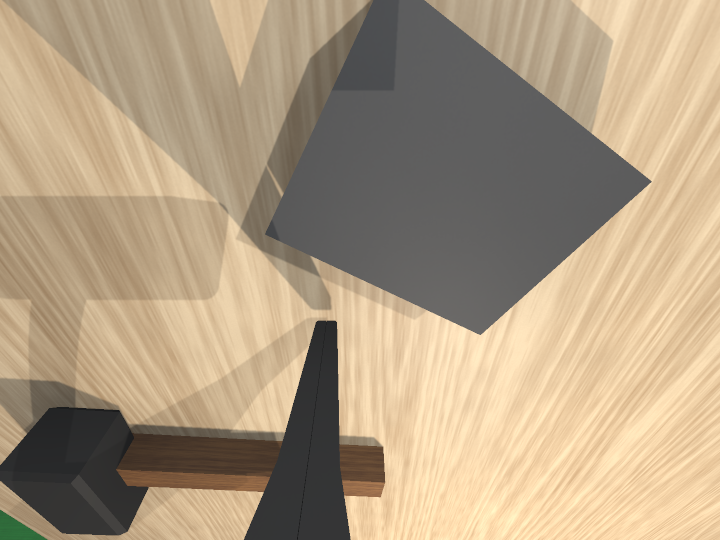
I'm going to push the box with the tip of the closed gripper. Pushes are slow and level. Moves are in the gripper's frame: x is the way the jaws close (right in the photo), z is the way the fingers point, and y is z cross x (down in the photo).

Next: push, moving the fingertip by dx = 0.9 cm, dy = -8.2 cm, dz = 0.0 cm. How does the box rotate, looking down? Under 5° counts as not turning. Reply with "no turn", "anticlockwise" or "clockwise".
clockwise
